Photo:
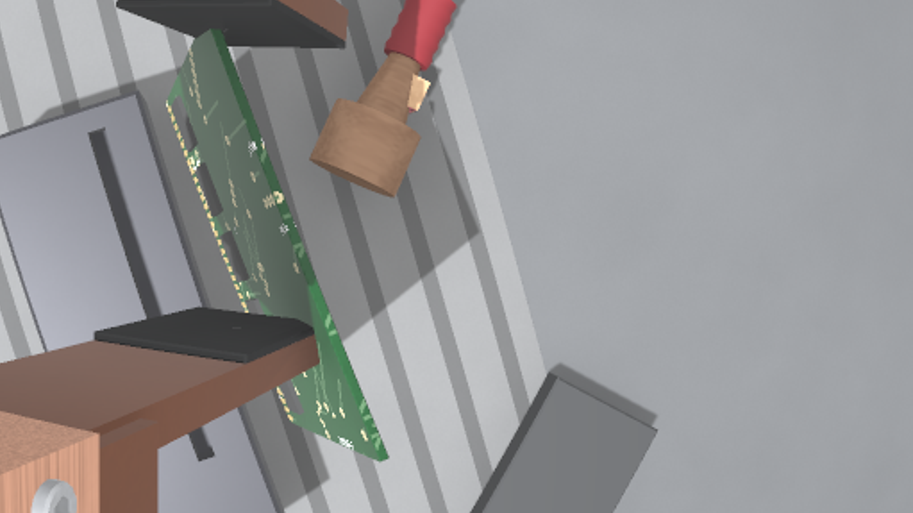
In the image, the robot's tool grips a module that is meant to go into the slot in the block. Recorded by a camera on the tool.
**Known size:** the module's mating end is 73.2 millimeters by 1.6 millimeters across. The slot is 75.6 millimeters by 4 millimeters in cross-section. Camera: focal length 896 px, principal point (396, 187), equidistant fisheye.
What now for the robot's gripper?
Tilt the module's back end 8° to the left and 8° toward the bottom of the picture, pivoting on its leading end. Twist it 3° clockwise, as seen from its back end. Move the module 17 mm to the left and 8 mm toward the bottom of the picture. Then slide it straight in.

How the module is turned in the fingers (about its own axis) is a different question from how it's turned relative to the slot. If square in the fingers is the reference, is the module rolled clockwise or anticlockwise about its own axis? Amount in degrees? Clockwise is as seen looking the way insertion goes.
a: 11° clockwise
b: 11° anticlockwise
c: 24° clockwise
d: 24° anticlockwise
d

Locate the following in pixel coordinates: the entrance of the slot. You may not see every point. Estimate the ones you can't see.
(149, 298)

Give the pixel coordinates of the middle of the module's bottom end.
(229, 262)

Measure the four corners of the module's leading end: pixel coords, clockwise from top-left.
(167, 109), (174, 107), (294, 412), (287, 415)

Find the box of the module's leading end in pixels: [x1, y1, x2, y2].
[167, 107, 294, 415]

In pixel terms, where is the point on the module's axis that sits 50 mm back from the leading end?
(282, 242)

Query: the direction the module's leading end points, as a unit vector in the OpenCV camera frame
[-0.35, 0.14, 0.93]

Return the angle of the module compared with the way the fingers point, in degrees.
34°

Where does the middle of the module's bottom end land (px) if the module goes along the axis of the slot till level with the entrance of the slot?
(228, 261)

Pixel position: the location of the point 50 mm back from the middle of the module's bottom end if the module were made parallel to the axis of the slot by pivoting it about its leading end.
(237, 285)
